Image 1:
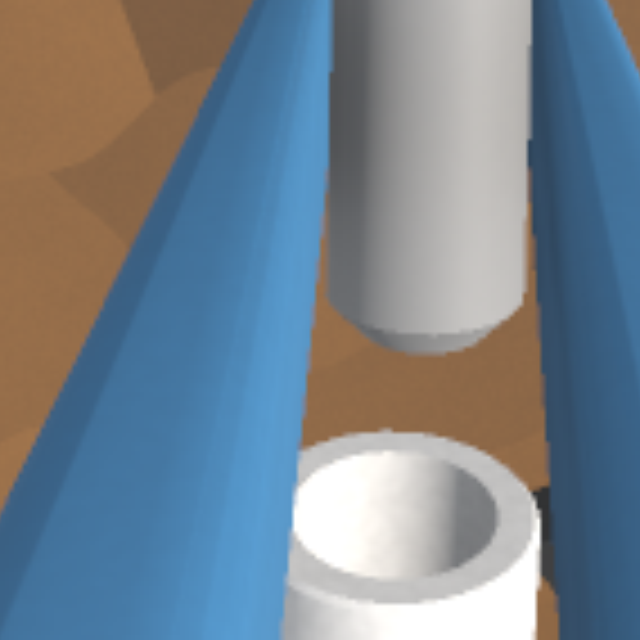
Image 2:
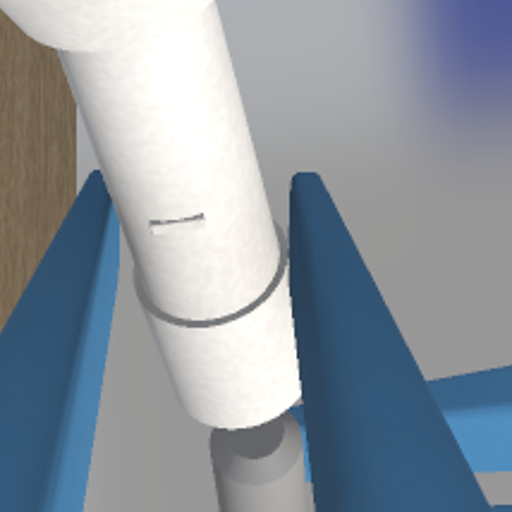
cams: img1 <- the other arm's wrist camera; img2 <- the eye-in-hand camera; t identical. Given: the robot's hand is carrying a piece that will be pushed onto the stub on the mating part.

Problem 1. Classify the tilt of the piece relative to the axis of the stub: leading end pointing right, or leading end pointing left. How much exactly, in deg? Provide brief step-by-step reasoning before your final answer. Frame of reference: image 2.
Leading end at (242, 364)
30 mm back along its center line: (175, 150)
If it were straight, that would be at (216, 152)
The difference has a component of 40.9 px left
At about 11.96 px/mm, that's 40.9 / 11.96 = 3.4 mm
Its rear end leans asin(3.4 / 30) = 7° that way, so its leading end points right
Answer: Right, 7°
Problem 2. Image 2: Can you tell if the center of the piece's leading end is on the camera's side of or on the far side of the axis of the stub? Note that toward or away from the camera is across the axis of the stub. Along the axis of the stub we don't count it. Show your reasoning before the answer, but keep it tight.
Image 2: leading end at (242, 364), stub at (254, 431)
Image 1: leading end at (394, 512), stub at (423, 326)
Let g be the gap along the axis, d the offset away from image 2's camera, and s the offset to the right in image 2
s ≈ -0.5 mm
In image 2 it looks 6.2 mm out along the axis: 0.52 g + 0.85 d = 6.2
In image 1 it looks 8.7 mm out along the axis: 0.91 g - 0.06 d + 0.4 s = 8.7
Solving: g = 9.9 mm, d = 1.3 mm
Answer: Far side
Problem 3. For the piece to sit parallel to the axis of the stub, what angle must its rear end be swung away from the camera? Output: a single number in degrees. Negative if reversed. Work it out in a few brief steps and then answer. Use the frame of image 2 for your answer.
Leading end at (242, 364)
30 mm back along its center line: (175, 150)
If it were straight, that would be at (216, 152)
The difference has a component of 8.5 px away from the camera
At about 8.78 px/mm, that's 8.5 / 8.78 = 1.0 mm
Its rear end leans asin(1.0 / 30) = 2° that way, so its leading end points towards the camera
Answer: -2
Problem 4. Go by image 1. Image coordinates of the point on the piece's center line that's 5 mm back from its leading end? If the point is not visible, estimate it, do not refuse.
(390, 602)
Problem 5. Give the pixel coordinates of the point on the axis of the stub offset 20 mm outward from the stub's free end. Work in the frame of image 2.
(240, 310)
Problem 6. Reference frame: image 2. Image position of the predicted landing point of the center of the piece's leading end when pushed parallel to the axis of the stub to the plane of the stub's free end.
(248, 420)
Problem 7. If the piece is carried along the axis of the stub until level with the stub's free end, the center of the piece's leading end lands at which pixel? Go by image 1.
(399, 320)
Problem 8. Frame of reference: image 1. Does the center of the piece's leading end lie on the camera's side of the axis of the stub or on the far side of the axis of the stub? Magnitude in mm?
Far side, 0.7 mm
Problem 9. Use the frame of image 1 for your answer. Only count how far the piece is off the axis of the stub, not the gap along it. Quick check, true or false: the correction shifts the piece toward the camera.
True
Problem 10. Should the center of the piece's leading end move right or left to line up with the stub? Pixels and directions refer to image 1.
Right
